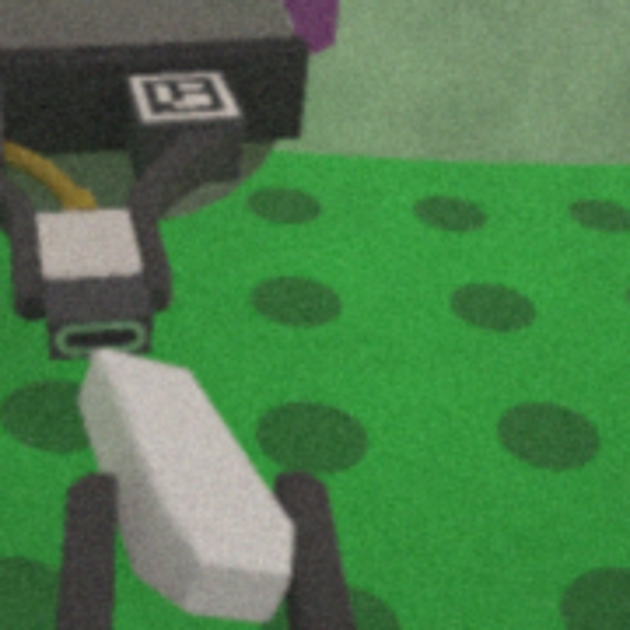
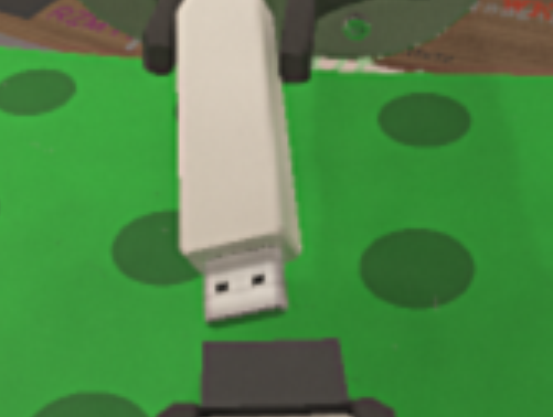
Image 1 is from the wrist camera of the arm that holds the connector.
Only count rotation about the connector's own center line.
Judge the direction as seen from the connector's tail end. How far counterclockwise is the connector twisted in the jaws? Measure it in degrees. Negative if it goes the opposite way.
-19
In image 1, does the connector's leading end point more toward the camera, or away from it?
Away
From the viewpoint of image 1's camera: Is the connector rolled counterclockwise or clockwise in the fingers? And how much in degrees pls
Clockwise, 19°
